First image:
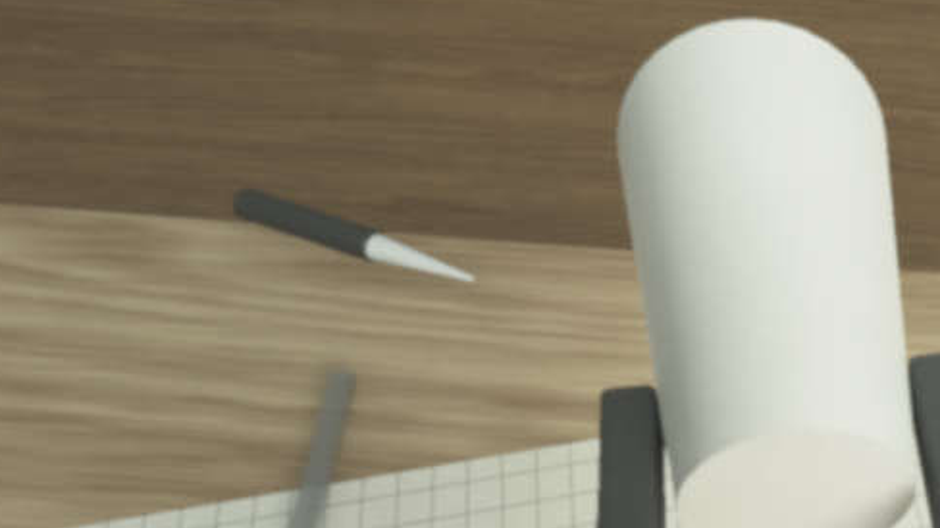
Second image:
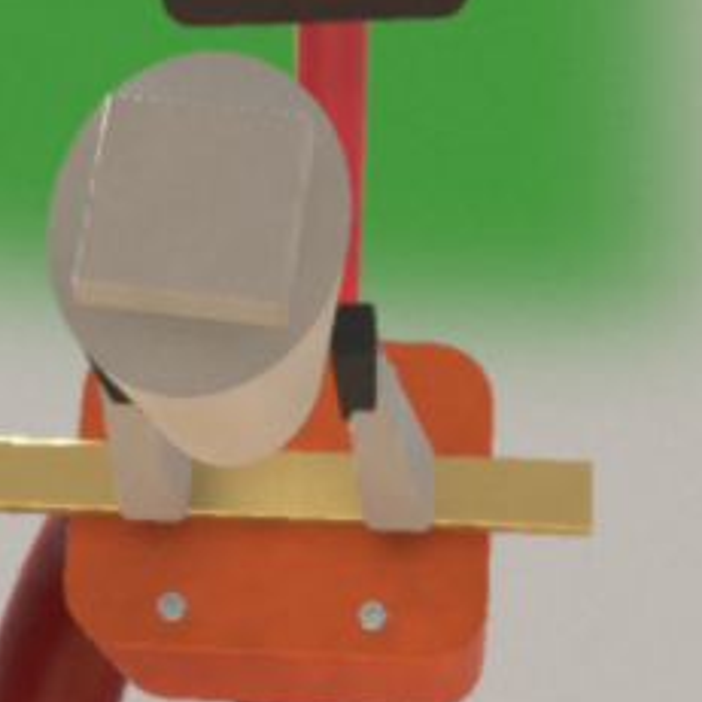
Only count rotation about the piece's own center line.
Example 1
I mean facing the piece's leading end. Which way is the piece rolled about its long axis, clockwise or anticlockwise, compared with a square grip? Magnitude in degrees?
clockwise, 5°

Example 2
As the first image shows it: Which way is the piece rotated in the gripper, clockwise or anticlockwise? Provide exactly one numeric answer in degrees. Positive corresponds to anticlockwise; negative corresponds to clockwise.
5

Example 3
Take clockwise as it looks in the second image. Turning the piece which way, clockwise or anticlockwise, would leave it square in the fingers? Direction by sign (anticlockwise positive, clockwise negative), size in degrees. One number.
5
